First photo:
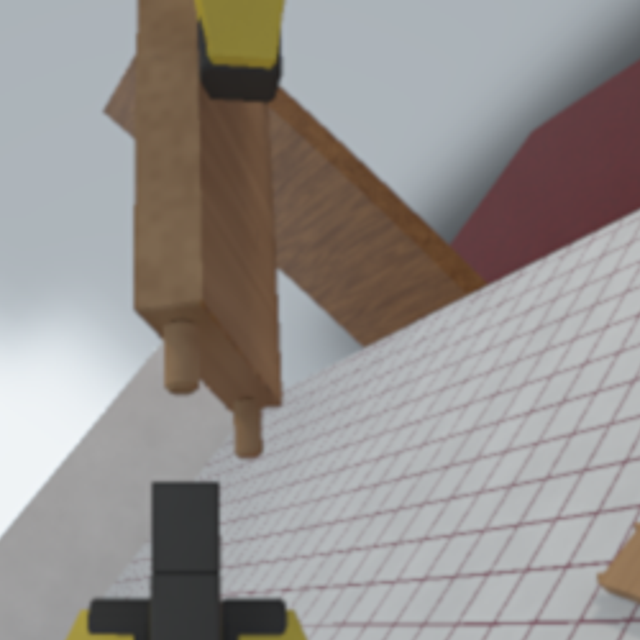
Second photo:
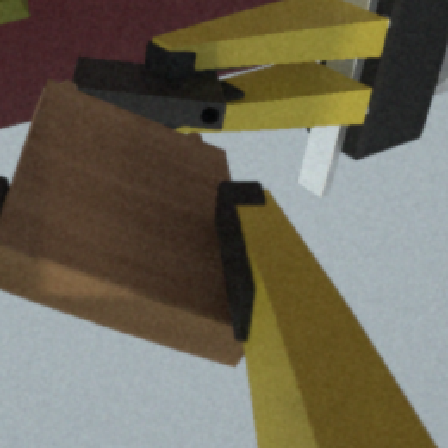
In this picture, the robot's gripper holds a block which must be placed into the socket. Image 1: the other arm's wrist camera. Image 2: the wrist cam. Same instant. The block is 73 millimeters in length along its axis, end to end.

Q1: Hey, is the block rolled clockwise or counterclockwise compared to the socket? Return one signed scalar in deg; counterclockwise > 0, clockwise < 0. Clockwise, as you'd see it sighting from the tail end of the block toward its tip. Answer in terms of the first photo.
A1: -17
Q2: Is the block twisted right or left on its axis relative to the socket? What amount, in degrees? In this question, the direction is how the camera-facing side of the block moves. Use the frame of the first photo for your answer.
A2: Left, 17 degrees
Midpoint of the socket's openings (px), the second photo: (147, 108)
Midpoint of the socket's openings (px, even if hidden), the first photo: (188, 515)
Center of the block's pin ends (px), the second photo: (131, 113)
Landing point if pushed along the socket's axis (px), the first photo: (219, 522)
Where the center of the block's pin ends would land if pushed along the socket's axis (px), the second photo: (131, 92)
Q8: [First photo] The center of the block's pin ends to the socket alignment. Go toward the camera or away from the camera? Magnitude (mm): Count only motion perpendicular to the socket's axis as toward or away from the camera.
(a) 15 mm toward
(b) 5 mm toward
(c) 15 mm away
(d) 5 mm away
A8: b
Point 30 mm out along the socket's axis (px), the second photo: (150, 162)
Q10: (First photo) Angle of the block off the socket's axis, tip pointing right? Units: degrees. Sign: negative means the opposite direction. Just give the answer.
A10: 1
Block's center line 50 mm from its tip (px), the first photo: (211, 122)
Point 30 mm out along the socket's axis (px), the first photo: (189, 303)
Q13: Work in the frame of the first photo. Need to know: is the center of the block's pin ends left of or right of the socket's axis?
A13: Right
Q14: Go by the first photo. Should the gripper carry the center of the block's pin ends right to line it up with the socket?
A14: No
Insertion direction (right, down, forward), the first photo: [0.00, 0.97, -0.24]
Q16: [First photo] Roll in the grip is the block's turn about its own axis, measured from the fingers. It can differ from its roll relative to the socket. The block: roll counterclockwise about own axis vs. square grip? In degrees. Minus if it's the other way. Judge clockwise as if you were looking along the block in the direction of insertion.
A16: -22
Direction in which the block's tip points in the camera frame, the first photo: [0.02, 0.97, -0.25]
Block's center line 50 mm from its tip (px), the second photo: (126, 230)
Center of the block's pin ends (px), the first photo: (219, 427)
